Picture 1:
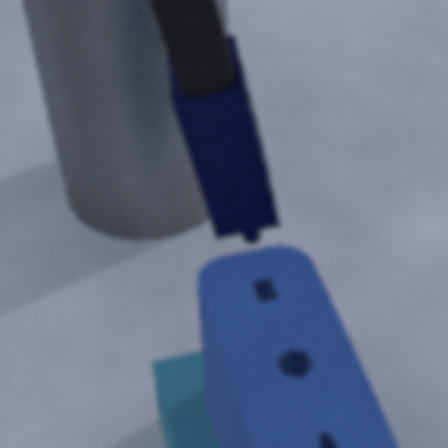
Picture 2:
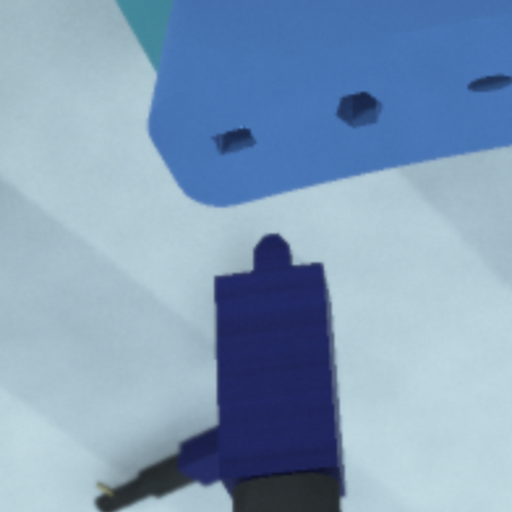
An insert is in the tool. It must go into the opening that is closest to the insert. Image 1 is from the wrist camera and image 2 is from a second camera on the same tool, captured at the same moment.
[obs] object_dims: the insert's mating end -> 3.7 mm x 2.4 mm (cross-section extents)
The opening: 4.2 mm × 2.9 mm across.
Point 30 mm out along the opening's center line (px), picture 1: [264, 122]
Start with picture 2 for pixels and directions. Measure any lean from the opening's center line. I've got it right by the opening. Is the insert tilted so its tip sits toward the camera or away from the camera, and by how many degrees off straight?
Tip toward the camera, 10°
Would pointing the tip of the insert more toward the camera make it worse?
Yes
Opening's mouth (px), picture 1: [265, 289]
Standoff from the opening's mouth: 14.4 mm
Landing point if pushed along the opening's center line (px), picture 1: [254, 312]
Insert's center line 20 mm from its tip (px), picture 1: [221, 123]
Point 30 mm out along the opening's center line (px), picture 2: [217, 342]
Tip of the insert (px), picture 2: [272, 236]
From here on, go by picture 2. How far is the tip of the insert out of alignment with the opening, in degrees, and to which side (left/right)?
4 degrees, left
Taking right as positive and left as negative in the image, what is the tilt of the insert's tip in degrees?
-4°
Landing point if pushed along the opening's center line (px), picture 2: [276, 150]
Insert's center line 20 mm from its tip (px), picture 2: [280, 407]
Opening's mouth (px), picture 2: [234, 141]
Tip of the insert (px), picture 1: [253, 239]
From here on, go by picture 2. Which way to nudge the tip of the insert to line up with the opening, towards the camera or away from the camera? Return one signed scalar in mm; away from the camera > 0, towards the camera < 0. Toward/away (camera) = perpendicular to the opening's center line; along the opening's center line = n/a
-1.1
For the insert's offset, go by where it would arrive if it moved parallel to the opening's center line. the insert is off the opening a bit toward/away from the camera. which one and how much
away, 1.1 mm
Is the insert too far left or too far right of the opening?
right
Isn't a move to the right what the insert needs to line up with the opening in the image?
No
